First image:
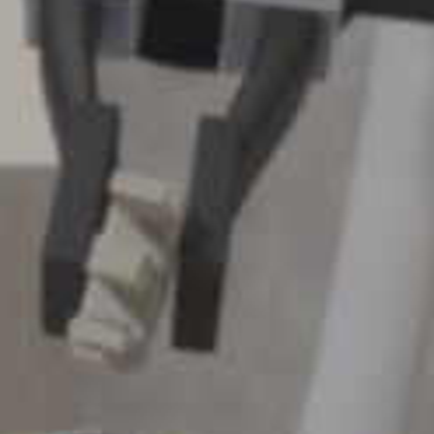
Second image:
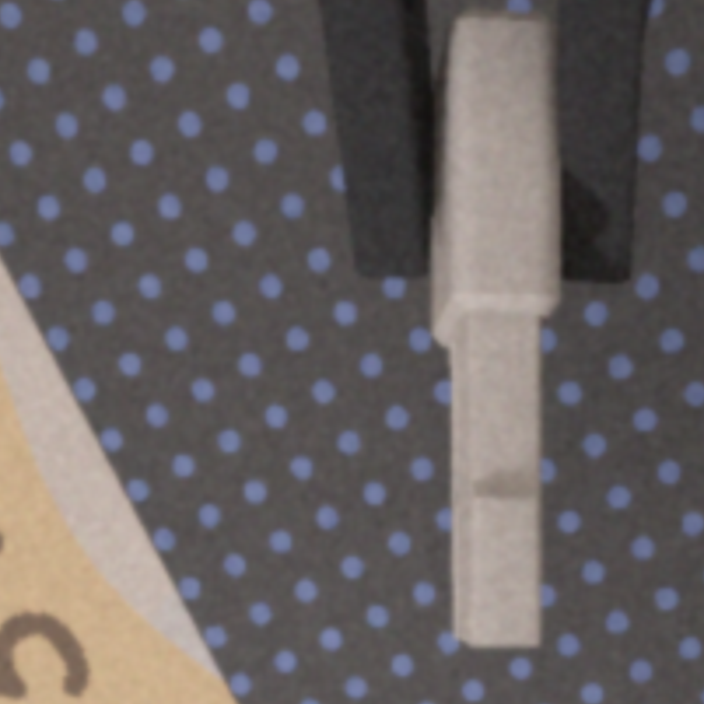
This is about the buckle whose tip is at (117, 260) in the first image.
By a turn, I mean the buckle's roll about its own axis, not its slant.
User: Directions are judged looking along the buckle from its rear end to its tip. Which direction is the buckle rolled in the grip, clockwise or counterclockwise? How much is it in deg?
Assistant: 8.9° counterclockwise
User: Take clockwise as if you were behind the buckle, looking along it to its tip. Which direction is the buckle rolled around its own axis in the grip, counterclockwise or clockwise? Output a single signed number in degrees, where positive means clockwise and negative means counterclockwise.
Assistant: -8.9
